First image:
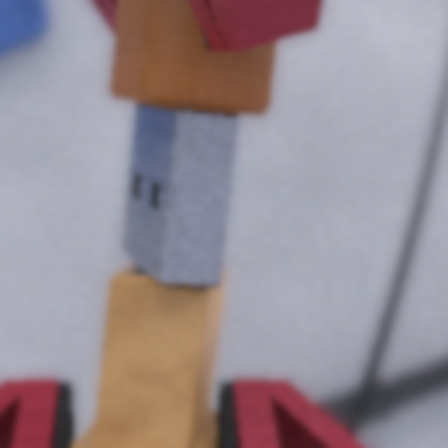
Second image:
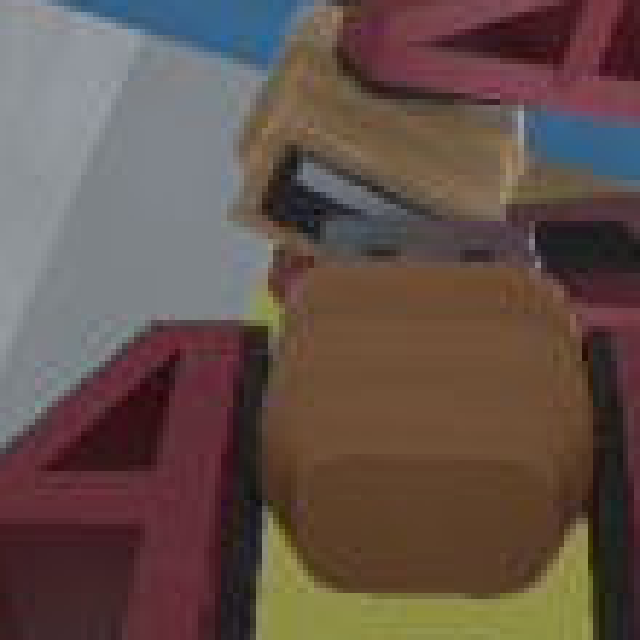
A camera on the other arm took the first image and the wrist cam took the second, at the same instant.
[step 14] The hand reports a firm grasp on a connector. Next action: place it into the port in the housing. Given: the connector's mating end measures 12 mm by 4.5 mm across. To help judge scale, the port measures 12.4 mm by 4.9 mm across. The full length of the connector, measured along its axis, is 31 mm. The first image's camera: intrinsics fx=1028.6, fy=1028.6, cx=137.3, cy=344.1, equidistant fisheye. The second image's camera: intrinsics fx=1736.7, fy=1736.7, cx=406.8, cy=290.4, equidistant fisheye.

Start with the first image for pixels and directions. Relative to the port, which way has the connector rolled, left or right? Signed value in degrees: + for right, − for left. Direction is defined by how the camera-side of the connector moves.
25

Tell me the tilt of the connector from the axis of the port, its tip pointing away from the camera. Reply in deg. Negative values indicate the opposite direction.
2

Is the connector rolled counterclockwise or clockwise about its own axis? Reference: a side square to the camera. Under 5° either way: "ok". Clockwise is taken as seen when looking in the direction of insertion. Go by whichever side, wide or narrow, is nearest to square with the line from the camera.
Counterclockwise

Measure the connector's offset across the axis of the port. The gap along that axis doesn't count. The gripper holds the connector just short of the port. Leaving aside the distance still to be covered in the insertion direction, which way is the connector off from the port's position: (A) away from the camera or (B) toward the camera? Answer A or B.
B

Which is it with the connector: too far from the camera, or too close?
Too close to the camera, 4.0 mm.
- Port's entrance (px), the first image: [174, 267]
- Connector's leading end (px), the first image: [167, 270]
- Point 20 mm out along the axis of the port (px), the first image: [202, 10]
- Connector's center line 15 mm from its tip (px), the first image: [189, 66]
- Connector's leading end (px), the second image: [427, 254]
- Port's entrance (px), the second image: [366, 223]
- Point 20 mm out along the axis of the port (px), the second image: [338, 367]
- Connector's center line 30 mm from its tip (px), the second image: [425, 516]
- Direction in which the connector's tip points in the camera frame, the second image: [0.01, -0.39, 0.92]
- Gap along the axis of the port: 0.3 mm
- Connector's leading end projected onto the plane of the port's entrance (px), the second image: [428, 252]
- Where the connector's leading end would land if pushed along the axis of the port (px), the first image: [166, 274]
